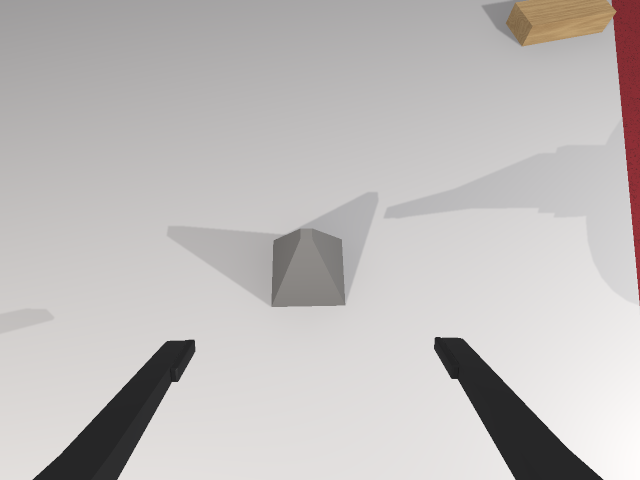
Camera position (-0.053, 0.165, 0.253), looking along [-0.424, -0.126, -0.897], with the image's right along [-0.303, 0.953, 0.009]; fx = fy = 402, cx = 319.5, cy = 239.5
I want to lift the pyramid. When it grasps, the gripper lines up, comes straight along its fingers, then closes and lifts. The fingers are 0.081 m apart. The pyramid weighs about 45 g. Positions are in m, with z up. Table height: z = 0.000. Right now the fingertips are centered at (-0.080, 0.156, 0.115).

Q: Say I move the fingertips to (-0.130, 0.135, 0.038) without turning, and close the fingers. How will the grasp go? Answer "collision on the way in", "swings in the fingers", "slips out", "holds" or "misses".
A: misses

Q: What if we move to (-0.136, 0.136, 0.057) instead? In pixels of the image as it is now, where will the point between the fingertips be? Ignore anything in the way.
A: (311, 253)

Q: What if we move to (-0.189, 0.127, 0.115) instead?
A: (326, 97)

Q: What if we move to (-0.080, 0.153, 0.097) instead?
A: (307, 350)

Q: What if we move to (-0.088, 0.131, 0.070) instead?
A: (268, 329)
